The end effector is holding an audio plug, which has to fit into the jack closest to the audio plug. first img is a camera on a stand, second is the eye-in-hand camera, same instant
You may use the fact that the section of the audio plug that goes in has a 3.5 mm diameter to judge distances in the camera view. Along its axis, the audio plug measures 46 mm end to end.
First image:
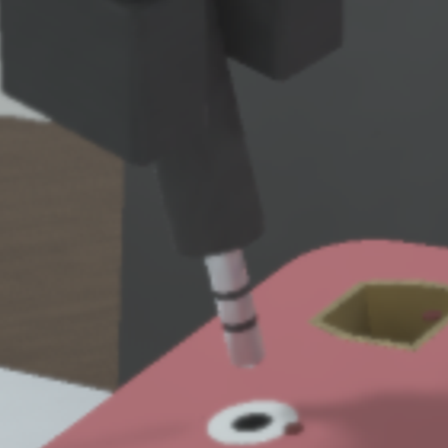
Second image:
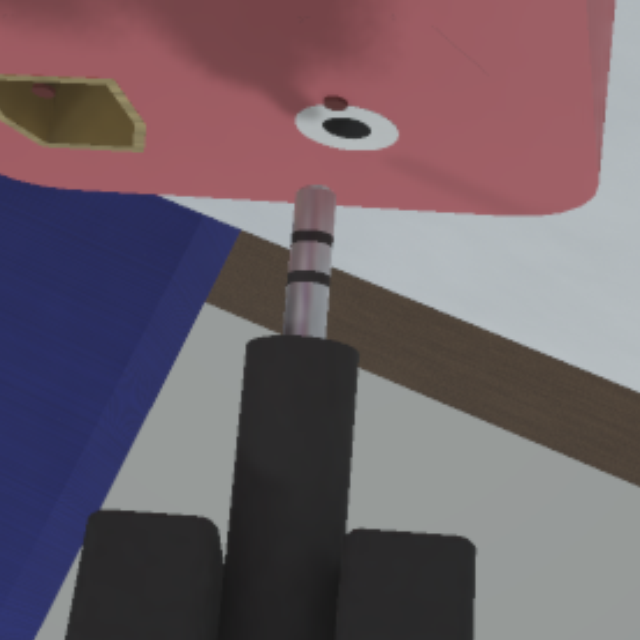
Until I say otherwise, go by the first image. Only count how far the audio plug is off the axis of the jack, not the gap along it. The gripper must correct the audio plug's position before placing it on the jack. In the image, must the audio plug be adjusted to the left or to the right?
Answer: To the left
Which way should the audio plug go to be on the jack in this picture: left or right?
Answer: left
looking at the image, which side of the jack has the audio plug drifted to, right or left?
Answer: right
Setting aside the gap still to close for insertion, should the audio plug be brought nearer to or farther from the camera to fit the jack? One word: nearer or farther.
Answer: nearer
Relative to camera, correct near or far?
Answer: Near
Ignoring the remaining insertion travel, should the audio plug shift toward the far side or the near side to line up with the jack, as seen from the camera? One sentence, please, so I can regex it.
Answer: It should shift toward the near side.
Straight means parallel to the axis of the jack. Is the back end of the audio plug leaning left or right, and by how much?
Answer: Left, 4°
